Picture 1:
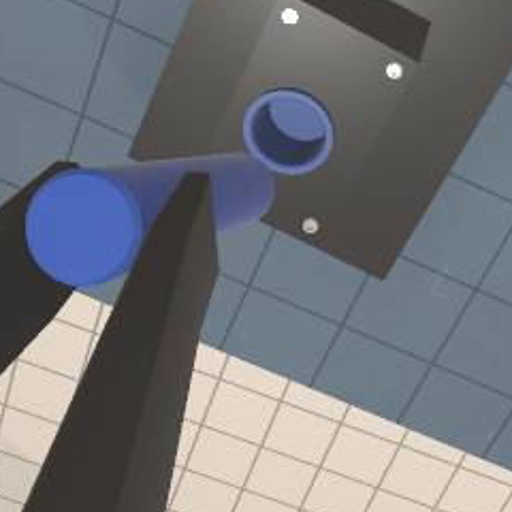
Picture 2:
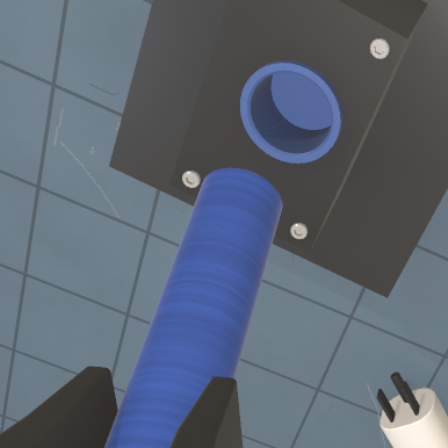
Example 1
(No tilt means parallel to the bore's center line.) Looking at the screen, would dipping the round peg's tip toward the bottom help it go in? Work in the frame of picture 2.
Yes
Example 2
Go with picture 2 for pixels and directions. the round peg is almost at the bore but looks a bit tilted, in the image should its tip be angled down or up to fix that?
its tip should be angled down.
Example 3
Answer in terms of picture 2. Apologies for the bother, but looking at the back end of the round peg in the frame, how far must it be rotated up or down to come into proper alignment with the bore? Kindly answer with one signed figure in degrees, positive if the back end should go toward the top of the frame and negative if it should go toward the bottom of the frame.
+22°
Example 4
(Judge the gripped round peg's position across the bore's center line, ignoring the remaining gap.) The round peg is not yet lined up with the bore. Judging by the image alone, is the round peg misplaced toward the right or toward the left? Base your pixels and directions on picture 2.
Toward the right
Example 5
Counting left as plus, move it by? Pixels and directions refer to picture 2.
0.6 mm
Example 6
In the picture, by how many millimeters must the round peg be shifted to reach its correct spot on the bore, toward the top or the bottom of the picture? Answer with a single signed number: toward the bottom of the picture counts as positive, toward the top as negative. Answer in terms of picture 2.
-3.9 mm
